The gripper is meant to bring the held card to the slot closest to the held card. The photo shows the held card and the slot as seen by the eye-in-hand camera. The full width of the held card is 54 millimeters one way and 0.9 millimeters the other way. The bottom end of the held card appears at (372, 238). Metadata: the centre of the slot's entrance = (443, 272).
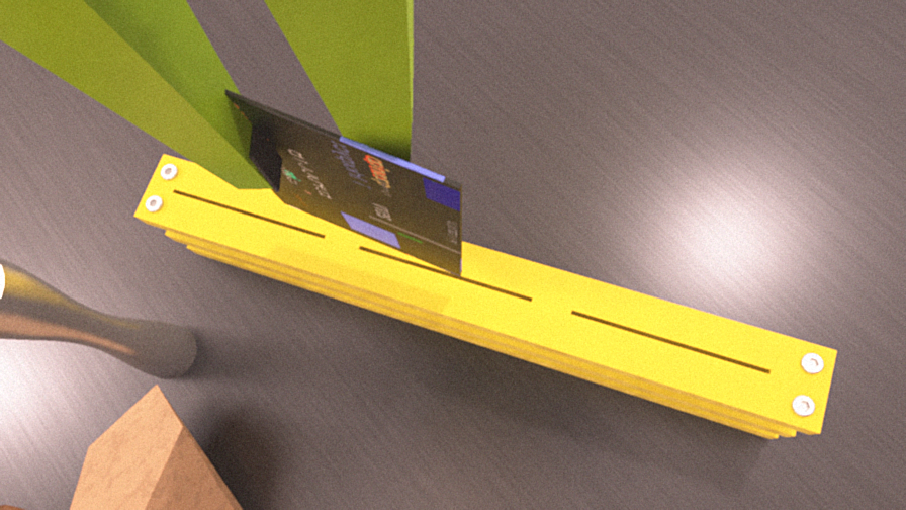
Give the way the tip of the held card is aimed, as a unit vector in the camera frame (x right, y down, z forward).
[0.01, 0.19, 0.98]
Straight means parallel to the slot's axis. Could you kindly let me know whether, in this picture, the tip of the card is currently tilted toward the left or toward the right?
The tip is tilted toward the left.
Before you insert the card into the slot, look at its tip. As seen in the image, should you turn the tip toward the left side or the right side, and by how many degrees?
The right side, 7 degrees
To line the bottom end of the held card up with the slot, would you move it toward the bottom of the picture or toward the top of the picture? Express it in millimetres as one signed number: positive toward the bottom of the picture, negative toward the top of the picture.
6.5
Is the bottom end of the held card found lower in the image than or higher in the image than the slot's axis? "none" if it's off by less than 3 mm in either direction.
higher
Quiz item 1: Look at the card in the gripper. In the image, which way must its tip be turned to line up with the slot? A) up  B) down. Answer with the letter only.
B
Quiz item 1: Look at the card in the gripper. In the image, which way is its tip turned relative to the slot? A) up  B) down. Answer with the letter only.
A
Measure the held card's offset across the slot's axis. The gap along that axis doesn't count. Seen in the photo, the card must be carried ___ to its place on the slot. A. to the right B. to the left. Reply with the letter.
A
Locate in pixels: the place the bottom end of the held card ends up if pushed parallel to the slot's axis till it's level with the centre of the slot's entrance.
(383, 254)
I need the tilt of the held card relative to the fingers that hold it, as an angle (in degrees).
8°
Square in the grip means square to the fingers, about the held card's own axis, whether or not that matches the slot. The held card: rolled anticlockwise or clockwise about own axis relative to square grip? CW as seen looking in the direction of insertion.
clockwise
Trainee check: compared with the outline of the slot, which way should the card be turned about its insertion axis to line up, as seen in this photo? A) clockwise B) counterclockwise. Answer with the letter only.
B
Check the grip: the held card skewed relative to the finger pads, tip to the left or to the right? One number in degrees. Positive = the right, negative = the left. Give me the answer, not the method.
-3
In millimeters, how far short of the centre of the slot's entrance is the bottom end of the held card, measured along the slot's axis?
15.1 mm
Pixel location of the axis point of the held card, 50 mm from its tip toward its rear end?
(341, 187)
